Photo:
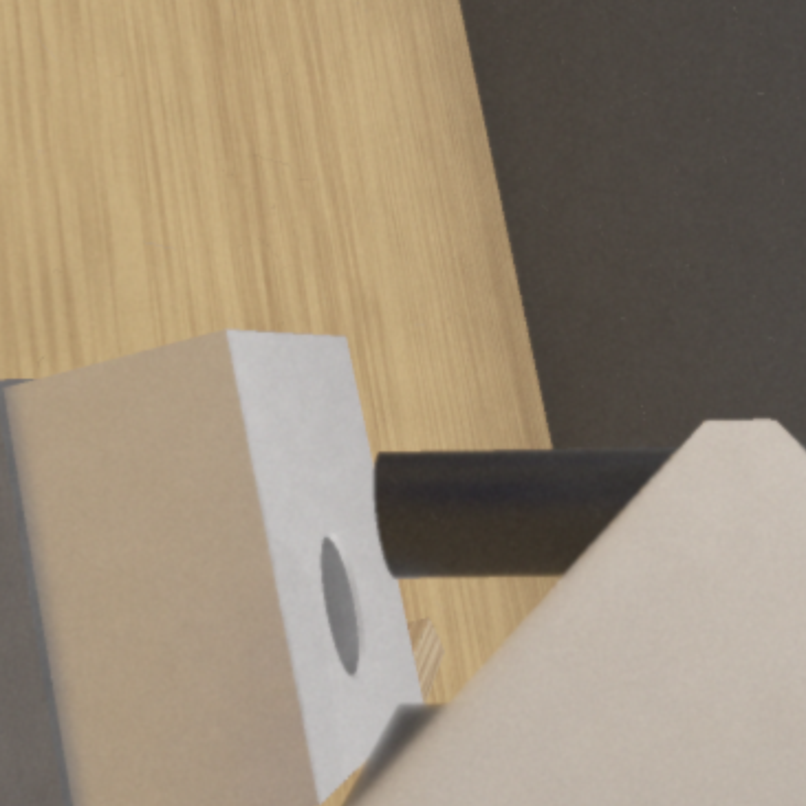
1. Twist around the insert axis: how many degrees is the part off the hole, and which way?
25°, counterclockwise
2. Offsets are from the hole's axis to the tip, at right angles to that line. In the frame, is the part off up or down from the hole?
up
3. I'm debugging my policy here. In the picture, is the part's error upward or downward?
Upward
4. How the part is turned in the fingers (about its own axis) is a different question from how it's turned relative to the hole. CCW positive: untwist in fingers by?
-8°
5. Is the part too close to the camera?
Yes.
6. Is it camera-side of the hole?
Yes.
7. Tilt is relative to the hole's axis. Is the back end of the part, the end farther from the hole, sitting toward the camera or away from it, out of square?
Away from it
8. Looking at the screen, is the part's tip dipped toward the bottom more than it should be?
No
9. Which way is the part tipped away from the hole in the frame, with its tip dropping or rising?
rising
